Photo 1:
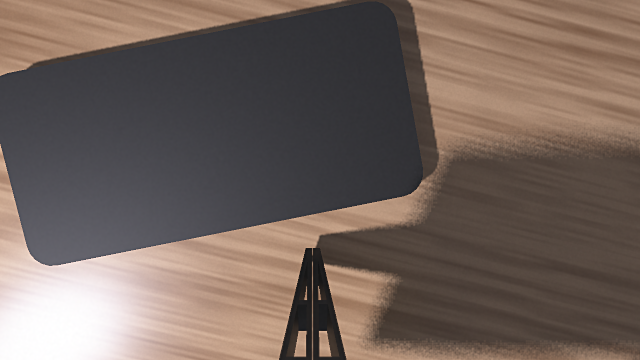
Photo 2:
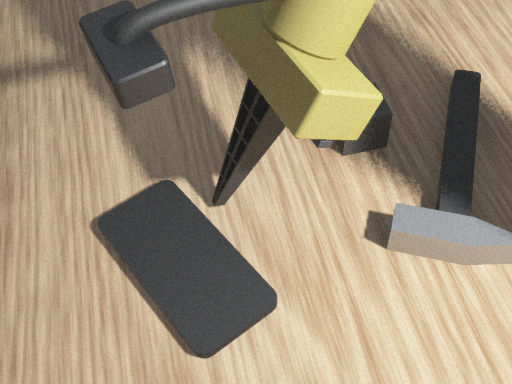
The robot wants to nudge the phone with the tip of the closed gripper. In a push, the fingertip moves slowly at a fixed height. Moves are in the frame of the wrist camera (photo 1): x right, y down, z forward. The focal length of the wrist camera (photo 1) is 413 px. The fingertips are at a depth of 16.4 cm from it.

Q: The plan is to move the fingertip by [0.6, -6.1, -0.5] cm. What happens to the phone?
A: It slides, and turns counterclockwise by about 30° (seen from above).

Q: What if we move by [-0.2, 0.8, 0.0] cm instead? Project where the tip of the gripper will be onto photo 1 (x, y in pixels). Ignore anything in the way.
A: [307, 278]

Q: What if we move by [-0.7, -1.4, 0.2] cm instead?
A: [296, 221]

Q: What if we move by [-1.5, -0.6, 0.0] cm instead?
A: [276, 241]
